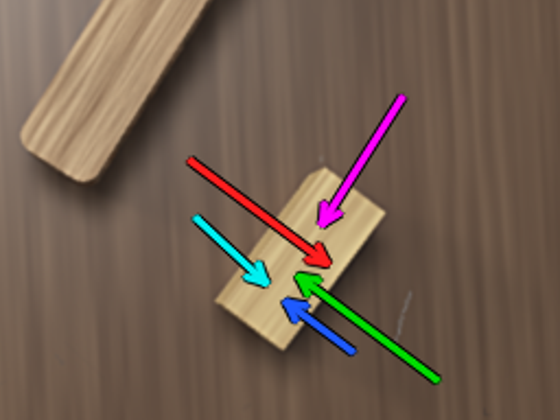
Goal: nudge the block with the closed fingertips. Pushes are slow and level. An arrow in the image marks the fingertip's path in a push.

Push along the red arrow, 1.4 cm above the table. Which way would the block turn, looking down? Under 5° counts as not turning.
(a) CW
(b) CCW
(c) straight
a
